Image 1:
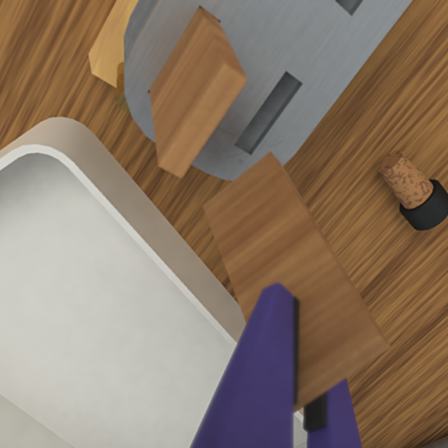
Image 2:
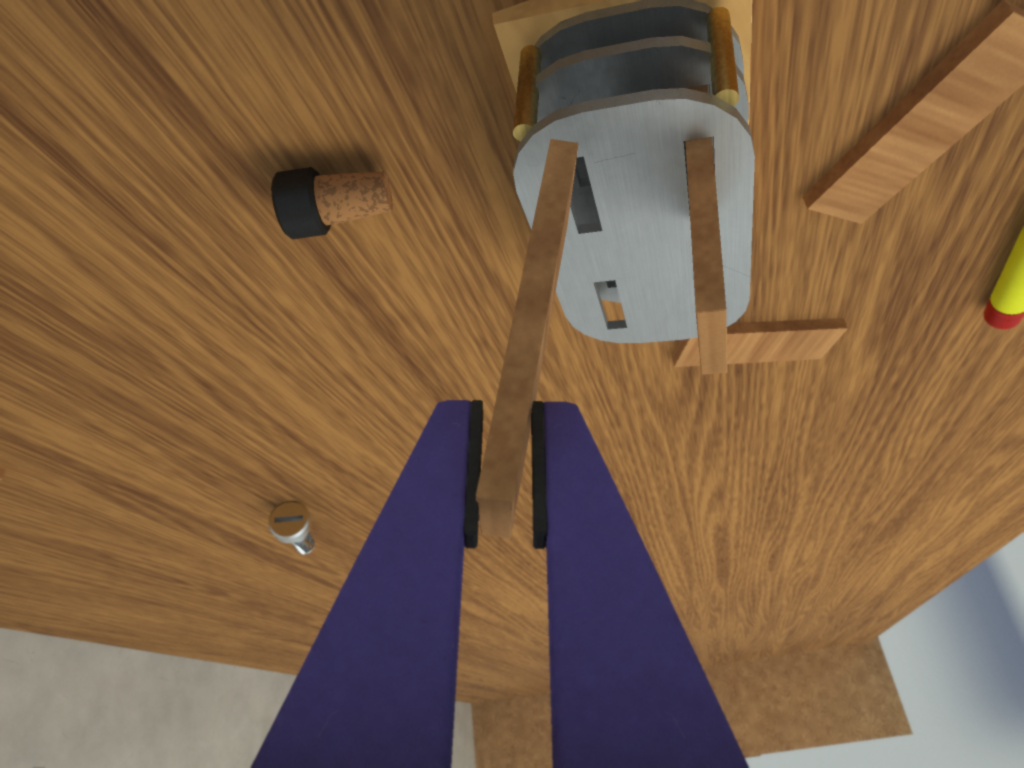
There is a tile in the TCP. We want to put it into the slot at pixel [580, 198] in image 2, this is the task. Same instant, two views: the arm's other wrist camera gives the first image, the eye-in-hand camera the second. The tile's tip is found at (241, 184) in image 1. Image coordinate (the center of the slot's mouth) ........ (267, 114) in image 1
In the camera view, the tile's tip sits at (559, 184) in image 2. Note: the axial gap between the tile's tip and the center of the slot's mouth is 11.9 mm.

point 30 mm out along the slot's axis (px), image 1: (292, 163)
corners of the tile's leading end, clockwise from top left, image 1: (202, 205), (270, 150), (280, 163), (214, 216)
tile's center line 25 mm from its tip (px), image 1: (267, 238)
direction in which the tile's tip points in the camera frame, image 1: [-0.35, -0.68, 0.65]
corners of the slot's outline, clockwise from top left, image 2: (556, 160), (583, 156), (602, 231), (578, 234)
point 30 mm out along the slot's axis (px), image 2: (577, 306)
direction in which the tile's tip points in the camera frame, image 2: [0.17, -0.89, 0.42]
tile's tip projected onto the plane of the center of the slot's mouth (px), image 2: (562, 141)
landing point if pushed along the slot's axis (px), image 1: (234, 164)
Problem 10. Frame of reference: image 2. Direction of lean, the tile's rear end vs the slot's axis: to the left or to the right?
left
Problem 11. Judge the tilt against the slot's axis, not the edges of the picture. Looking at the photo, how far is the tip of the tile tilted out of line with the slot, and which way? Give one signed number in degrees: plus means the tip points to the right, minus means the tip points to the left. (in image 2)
6°
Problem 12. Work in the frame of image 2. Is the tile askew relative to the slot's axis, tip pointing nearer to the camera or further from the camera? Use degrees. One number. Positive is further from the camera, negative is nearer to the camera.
-1
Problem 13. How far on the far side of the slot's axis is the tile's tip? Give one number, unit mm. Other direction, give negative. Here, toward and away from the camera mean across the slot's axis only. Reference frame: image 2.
-17.0
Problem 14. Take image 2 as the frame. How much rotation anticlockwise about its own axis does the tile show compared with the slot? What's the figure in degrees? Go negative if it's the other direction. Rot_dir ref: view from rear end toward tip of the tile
-17
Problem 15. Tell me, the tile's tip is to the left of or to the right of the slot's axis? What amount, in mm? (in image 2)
4.7 mm left
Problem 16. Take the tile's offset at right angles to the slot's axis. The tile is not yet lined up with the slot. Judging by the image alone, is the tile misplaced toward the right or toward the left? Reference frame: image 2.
Toward the left
